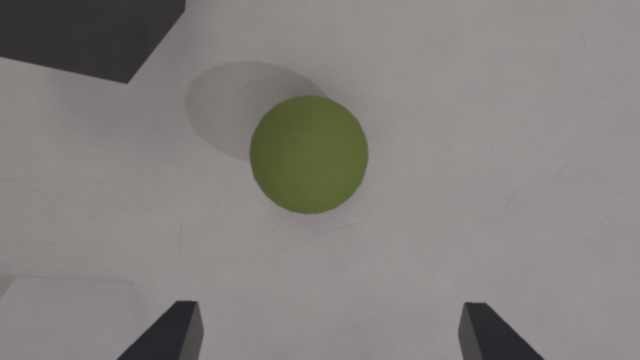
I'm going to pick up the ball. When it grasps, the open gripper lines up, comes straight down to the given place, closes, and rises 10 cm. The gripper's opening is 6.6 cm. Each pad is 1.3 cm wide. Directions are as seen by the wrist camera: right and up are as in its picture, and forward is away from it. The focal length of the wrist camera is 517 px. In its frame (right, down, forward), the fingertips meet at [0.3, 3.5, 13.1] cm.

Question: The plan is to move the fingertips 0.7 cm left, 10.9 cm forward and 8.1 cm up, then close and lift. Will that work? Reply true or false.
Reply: false

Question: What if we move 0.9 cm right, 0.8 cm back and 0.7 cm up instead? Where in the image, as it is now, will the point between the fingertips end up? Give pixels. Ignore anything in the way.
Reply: [368, 295]

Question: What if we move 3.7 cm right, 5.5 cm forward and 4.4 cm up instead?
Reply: [430, 154]

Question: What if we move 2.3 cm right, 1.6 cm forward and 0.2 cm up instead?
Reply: [411, 293]

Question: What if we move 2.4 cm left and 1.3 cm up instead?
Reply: [236, 265]

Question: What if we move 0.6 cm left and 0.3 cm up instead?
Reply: [308, 304]

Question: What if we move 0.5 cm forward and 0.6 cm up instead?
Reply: [329, 290]
